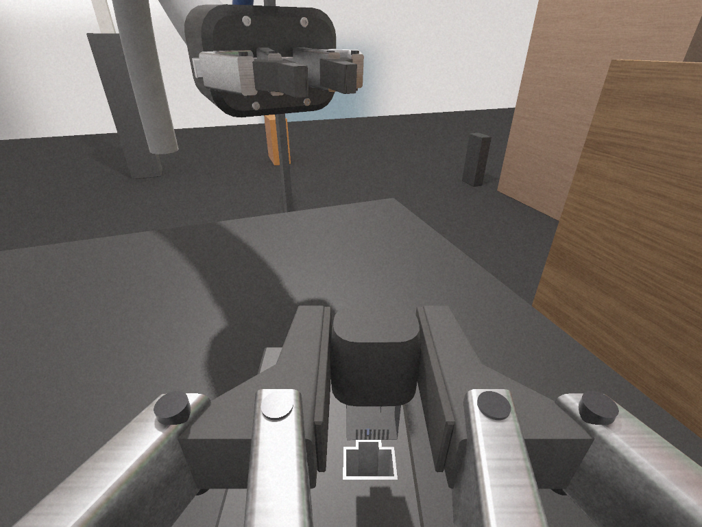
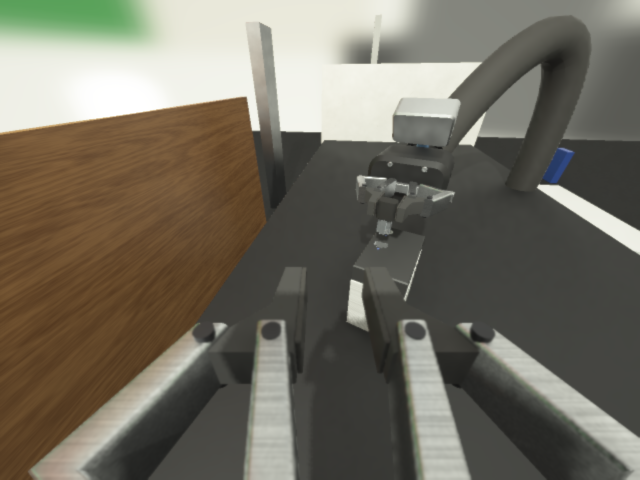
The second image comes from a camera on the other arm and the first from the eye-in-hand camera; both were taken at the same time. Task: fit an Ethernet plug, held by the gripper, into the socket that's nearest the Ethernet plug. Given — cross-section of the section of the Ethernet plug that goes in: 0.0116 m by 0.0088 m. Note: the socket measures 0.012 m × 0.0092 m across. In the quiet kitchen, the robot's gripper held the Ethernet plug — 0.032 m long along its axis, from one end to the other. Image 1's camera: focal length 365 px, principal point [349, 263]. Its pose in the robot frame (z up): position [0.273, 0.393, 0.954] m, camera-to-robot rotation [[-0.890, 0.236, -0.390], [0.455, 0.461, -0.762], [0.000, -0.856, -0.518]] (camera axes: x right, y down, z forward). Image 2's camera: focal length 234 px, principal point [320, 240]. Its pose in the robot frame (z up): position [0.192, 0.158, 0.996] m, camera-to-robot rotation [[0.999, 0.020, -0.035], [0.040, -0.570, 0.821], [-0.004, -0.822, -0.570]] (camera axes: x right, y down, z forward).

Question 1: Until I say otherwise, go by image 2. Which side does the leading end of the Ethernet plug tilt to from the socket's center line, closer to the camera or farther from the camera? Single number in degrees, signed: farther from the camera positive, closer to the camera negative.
0
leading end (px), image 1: [371, 427]
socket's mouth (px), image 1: [369, 462]
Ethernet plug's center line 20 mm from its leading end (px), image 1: [373, 367]
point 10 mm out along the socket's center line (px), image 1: [370, 439]
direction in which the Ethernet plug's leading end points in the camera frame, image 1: [0.00, 0.85, 0.52]
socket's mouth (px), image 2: [380, 244]
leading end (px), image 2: [383, 231]
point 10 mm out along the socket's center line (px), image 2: [382, 235]
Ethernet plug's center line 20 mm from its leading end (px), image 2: [386, 212]
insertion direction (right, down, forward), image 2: [0.00, 0.82, 0.57]
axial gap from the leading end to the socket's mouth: 1.47 cm
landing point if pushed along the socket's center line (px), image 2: [380, 244]
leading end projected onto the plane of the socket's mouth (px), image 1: [369, 463]

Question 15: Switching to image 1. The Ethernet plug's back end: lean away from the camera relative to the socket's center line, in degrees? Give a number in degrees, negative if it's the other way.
0
